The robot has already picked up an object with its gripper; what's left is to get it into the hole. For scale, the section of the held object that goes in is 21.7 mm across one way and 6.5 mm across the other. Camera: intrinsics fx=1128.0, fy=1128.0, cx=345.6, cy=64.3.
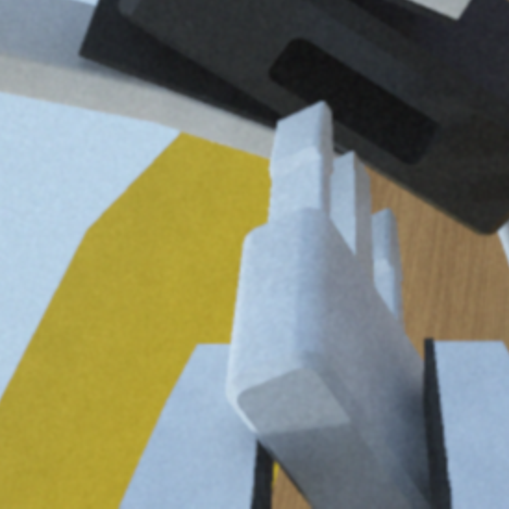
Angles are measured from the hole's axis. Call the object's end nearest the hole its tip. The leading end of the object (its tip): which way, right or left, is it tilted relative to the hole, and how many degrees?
Left, 7°

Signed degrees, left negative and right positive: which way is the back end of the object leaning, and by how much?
+7°

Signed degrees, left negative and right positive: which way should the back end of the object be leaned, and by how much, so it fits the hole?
-7°

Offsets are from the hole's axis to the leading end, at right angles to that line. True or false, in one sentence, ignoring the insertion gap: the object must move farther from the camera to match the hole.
False, it must not move farther from the camera.

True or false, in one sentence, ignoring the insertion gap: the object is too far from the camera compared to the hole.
True, it is too far from the camera.

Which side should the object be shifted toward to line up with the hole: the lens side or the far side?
the lens side

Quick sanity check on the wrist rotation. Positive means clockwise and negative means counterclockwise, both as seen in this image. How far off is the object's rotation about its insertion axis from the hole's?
28°

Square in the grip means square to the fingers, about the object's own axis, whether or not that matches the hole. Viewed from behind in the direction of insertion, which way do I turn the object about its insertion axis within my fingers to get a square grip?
Clockwise

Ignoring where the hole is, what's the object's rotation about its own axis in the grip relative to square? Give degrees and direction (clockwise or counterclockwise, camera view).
27° counterclockwise

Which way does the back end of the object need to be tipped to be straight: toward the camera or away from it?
The back end needs to be tipped away from the camera.

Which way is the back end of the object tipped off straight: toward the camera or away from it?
The back end is tipped toward the camera.

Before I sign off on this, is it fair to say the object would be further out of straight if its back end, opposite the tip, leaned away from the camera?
No
